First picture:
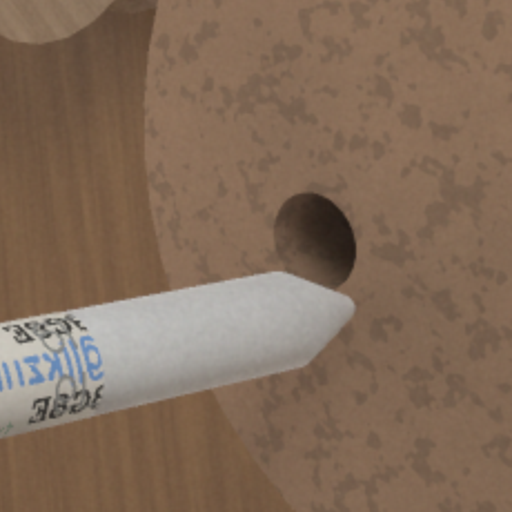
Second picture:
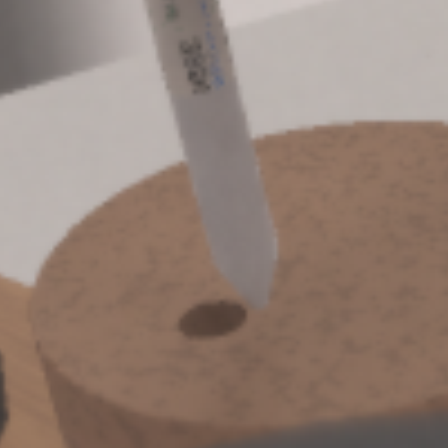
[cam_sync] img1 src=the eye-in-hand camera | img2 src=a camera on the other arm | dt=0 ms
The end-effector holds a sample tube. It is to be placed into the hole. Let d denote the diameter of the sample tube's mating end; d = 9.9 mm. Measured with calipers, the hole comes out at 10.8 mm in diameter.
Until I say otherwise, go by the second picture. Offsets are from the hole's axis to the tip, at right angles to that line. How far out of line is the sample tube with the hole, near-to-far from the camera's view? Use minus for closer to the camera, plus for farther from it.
-3 mm

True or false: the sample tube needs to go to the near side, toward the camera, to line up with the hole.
False

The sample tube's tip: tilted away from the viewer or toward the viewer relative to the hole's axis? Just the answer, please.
toward

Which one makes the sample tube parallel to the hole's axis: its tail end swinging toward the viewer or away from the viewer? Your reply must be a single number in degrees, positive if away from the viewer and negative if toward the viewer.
-2
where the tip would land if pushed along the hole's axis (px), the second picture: (262, 320)
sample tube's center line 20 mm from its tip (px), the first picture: (202, 337)

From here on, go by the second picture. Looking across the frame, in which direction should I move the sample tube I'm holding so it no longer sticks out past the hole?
To the left.

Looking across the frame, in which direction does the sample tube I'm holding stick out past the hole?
To the right.
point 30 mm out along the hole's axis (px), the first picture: (108, 298)
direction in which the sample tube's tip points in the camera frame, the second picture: [0.16, 0.90, 0.41]
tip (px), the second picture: (259, 305)
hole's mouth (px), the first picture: (313, 241)
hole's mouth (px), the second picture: (212, 319)
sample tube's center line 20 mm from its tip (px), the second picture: (228, 187)
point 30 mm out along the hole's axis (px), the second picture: (175, 142)
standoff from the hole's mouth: 3 mm

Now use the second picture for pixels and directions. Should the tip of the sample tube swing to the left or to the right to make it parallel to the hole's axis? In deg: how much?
4 deg left
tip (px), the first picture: (345, 307)
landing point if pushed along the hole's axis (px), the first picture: (362, 301)
